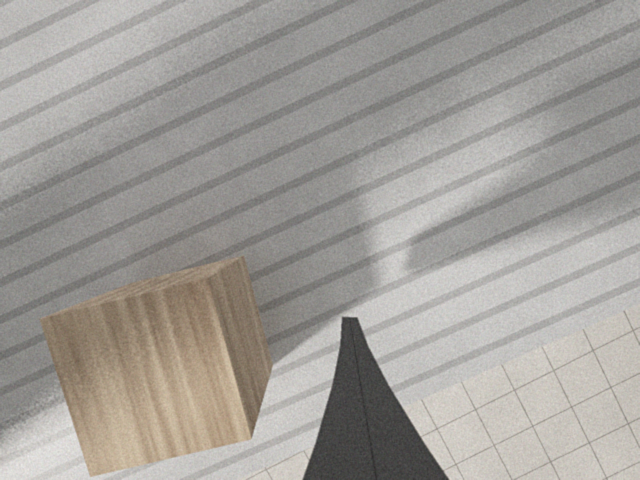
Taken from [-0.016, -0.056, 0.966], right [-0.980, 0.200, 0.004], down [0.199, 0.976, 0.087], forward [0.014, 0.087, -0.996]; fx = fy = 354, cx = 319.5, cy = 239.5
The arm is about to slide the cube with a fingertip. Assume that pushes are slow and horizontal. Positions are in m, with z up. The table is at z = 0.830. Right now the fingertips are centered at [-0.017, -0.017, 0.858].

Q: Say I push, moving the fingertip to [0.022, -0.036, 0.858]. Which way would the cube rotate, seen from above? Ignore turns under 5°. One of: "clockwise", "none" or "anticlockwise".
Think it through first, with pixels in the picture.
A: The push goes from [348, 330] to [212, 295].
In the picture, it goes mostly left.
The center of mass is at [180, 347]. Projected to the push's height, it's at [173, 353].
The push's line passes above the center of mass.
Pushing left, above the center of mass, turns it counterclockwise.
Answer: anticlockwise

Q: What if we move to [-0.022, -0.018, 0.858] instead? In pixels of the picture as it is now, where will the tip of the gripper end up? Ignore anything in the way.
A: [362, 325]
